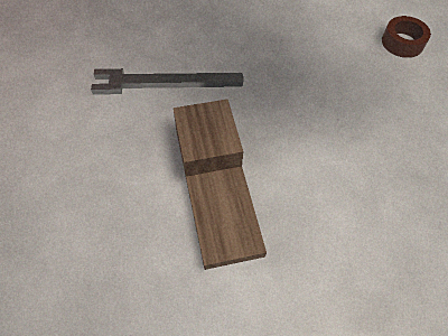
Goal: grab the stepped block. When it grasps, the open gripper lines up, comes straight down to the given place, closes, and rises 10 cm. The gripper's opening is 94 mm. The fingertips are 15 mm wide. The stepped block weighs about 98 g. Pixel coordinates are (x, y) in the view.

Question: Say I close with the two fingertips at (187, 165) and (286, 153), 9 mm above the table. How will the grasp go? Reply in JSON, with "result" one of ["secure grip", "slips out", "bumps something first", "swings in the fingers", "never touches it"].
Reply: {"result": "bumps something first"}
